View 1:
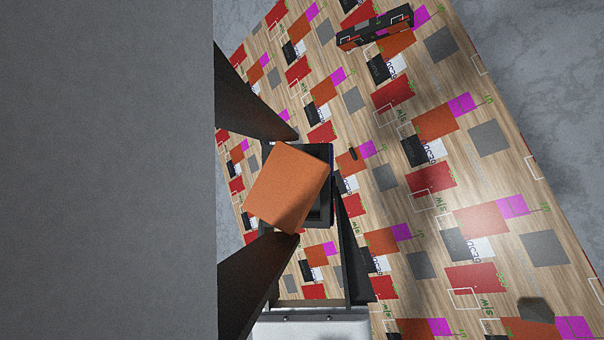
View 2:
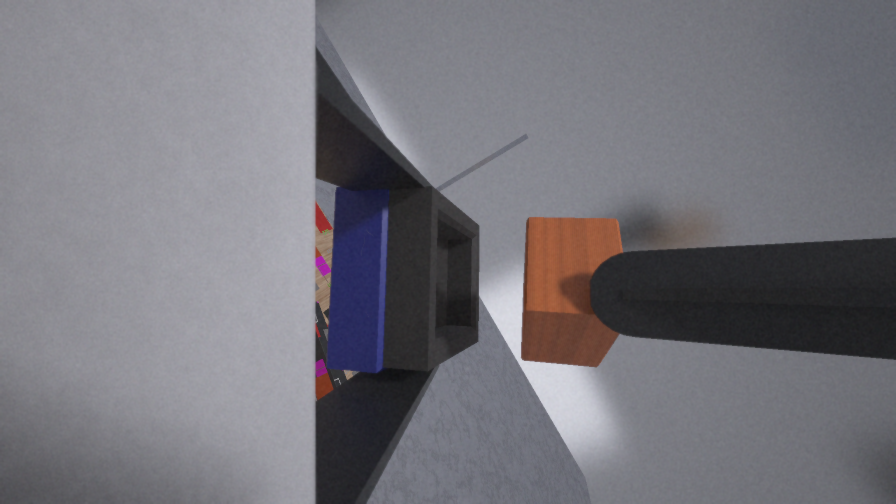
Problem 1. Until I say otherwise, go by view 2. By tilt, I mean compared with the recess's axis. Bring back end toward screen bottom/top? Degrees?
Toward screen top, 2°
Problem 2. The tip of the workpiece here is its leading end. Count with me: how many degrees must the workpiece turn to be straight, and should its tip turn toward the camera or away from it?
6 degrees, away from the camera.
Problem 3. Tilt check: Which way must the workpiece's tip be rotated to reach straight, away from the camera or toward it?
The tip must be rotated 6° away from the camera.
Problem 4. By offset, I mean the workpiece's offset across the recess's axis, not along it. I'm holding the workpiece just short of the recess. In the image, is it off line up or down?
down
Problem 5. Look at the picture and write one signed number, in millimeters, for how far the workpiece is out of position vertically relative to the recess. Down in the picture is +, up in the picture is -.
+5 mm
